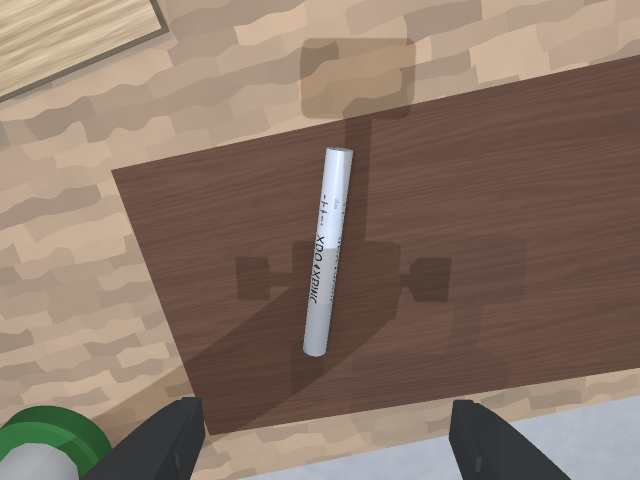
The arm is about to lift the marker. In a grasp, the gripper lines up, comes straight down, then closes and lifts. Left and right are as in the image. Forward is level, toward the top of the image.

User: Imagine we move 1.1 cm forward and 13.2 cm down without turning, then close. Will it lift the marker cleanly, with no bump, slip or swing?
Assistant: Yes
